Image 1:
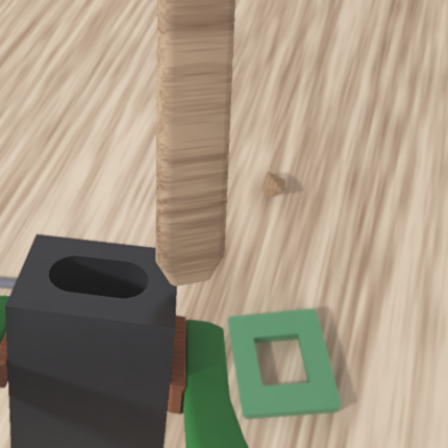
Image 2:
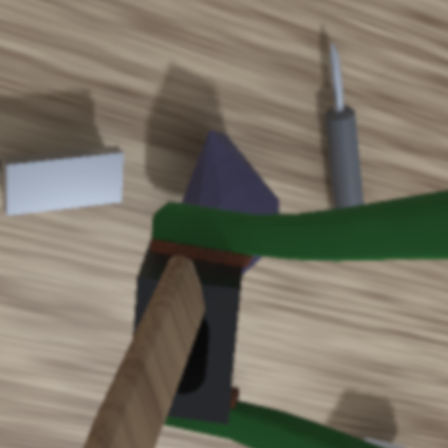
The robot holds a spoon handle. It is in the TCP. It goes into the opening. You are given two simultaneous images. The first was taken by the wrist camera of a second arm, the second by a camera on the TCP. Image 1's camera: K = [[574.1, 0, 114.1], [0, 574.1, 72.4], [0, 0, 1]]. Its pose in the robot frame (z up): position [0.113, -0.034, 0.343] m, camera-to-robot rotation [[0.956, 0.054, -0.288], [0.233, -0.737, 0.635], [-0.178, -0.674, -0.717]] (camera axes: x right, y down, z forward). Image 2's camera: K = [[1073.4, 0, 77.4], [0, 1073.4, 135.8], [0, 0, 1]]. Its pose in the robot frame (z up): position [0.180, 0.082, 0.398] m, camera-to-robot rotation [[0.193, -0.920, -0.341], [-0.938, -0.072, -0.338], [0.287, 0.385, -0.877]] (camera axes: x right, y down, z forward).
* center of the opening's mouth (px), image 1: (98, 276)
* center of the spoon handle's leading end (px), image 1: (189, 279)
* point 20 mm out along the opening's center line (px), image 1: (102, 166)
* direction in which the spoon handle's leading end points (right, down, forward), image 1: [0.01, 0.96, 0.27]
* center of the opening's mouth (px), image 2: (182, 351)
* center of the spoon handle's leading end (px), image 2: (190, 276)
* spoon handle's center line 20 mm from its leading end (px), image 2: (168, 329)
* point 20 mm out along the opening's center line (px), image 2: (172, 405)
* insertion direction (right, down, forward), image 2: [0.18, -0.22, 0.96]
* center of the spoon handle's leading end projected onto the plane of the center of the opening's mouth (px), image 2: (191, 273)
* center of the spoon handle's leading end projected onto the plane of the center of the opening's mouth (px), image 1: (189, 288)
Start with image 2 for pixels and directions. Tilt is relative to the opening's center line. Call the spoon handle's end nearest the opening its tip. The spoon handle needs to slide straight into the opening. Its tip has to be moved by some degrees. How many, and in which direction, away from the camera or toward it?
4 degrees, away from the camera.
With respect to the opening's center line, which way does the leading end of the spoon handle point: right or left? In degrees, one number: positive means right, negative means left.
4
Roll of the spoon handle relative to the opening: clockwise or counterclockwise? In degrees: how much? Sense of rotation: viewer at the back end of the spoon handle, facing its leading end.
counterclockwise, 23°
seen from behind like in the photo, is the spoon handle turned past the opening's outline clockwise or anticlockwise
anticlockwise
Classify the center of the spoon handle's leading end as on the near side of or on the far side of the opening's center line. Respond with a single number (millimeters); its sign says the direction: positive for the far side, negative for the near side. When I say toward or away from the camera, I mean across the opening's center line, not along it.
-14.4
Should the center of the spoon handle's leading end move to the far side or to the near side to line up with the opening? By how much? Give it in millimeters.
far side, 14.4 mm
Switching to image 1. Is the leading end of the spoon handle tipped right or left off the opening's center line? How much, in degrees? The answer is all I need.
right, 3°
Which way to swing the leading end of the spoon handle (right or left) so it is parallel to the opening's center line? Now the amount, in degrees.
left, 3°
